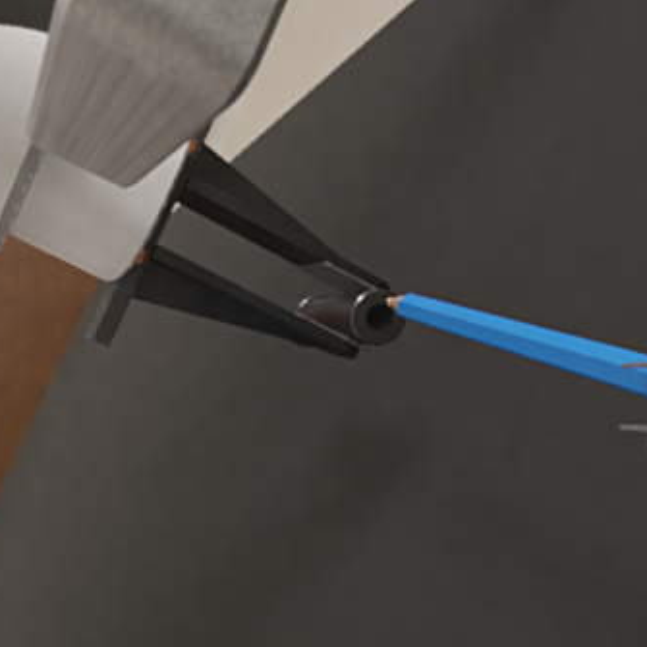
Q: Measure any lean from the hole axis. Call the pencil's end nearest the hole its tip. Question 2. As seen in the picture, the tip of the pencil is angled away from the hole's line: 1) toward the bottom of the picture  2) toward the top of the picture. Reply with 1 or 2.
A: 2
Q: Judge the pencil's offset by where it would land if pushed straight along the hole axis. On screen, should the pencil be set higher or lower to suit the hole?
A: lower
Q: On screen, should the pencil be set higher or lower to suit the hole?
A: lower
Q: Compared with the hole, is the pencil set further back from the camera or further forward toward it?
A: Further forward
